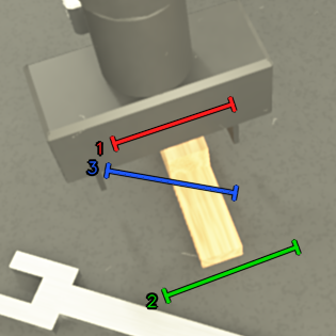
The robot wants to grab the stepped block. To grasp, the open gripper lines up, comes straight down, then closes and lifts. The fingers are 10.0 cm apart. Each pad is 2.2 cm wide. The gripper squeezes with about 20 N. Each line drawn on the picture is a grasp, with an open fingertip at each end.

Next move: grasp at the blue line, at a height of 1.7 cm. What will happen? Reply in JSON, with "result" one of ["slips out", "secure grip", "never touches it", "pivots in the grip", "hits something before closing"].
{"result": "slips out"}
